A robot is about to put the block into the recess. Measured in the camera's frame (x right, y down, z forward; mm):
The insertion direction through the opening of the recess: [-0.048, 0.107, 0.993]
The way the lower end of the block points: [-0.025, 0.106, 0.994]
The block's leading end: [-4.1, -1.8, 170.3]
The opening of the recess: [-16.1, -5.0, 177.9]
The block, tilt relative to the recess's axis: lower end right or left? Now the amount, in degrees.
Right, 1 deg

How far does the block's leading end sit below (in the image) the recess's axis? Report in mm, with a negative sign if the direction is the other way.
4

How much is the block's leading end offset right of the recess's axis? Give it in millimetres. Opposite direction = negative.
12
